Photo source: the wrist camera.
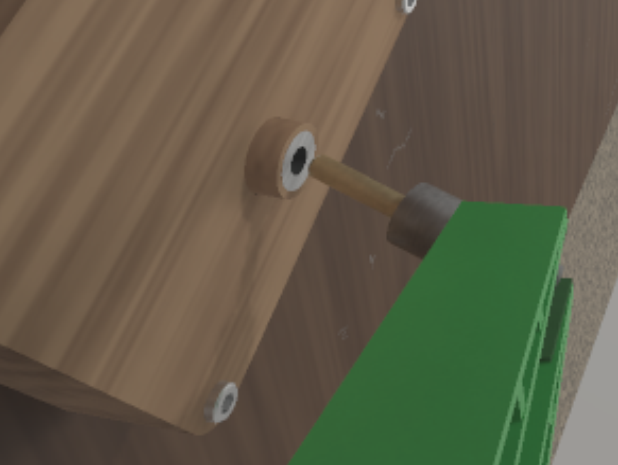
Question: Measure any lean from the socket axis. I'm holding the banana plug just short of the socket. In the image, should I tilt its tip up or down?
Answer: Down

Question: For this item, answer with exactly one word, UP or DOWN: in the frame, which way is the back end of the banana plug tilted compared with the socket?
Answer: DOWN

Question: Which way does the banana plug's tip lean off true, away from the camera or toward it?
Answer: Away

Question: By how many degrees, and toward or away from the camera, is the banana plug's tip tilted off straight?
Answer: 3 degrees, away from the camera.

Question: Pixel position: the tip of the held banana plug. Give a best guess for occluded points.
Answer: (314, 163)

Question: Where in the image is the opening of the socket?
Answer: (298, 161)

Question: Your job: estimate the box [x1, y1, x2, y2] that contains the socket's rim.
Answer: [290, 146, 306, 175]

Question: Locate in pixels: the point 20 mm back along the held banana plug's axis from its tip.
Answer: (419, 218)

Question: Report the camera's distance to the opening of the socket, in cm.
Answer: 18.8 cm

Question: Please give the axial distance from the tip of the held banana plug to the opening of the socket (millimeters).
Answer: 2.6 mm

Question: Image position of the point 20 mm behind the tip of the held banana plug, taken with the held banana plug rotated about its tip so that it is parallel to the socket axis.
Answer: (435, 186)

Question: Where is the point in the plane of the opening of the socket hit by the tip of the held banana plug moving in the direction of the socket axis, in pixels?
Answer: (298, 160)

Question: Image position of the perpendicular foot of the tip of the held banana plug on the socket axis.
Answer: (314, 163)
